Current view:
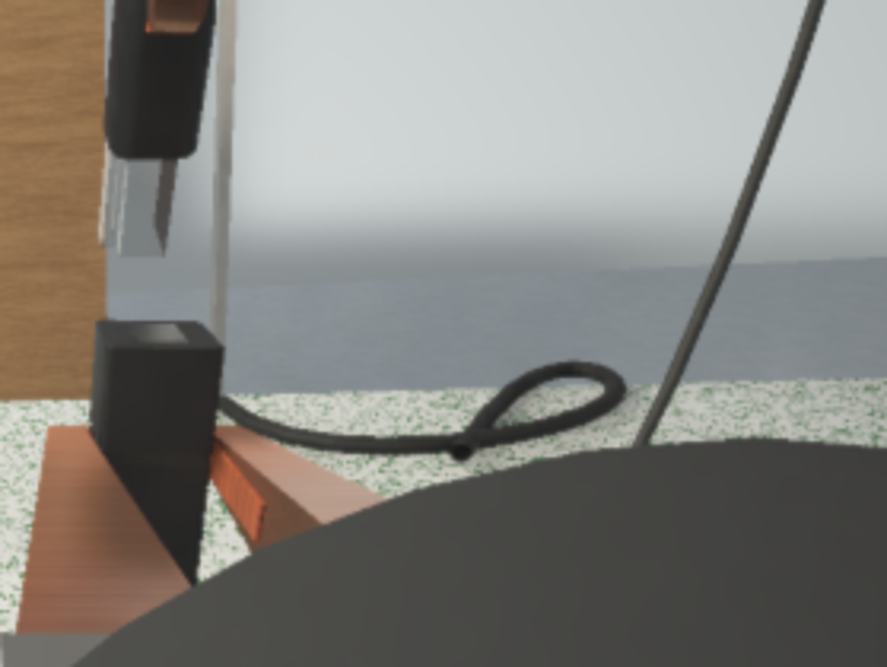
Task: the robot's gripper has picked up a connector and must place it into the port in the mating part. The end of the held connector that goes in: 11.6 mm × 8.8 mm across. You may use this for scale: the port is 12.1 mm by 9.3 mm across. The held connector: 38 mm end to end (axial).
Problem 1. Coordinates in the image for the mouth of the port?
(157, 332)

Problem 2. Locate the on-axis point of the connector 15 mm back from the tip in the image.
(148, 142)

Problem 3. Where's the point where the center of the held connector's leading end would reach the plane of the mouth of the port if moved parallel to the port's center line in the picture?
(130, 321)

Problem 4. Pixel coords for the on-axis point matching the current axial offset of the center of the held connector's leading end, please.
(164, 248)

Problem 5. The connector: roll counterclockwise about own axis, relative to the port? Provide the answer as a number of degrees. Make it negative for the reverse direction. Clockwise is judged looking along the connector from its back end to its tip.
1

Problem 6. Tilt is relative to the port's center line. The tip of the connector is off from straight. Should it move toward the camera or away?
toward

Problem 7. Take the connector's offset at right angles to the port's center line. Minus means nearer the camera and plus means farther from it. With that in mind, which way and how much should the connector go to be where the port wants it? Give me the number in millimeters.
-6.9 mm

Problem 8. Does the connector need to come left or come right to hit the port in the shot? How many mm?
Right, 4.1 mm

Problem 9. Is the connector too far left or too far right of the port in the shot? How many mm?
Left, 4.1 mm

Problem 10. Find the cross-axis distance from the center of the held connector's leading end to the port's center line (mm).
8.0

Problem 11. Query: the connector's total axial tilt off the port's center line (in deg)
18
